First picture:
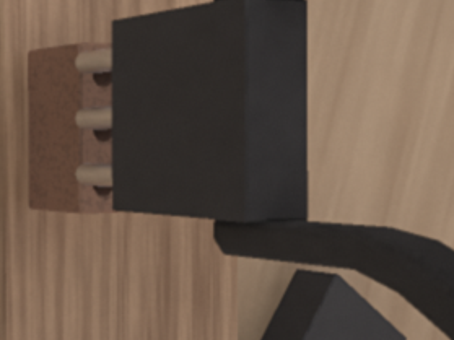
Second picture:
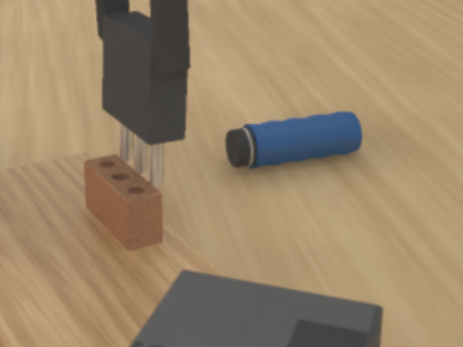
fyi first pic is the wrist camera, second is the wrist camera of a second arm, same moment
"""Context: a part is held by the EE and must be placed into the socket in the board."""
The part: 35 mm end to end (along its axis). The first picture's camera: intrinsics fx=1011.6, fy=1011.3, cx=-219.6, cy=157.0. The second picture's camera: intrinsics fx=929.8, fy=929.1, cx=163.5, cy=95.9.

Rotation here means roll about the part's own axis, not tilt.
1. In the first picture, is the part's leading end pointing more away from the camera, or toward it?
Away
